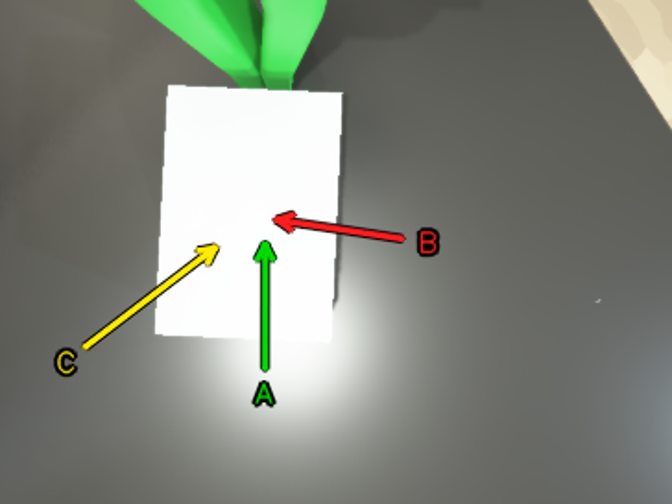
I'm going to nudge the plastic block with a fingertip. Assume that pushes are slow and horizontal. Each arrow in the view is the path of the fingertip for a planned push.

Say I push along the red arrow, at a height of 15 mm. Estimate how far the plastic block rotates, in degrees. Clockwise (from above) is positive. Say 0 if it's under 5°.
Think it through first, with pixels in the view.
The push goes from [401, 238] to [277, 219].
In the view, it goes mostly left.
The center of mass is at [258, 216].
The push's line passes through the center of mass.
Pushing left, through the center of mass, slides it with almost no turn.
Answer: 0
